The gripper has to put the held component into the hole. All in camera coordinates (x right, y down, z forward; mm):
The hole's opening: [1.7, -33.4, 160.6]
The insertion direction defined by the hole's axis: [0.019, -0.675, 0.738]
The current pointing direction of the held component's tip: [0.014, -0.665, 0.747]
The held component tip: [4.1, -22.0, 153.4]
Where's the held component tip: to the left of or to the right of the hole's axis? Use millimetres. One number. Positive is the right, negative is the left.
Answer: 2.7
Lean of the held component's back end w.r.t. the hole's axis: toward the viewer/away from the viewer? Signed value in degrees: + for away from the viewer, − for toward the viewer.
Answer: -0.8
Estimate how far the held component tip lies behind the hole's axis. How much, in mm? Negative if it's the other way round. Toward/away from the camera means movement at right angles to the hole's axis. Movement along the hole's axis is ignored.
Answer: 3.5
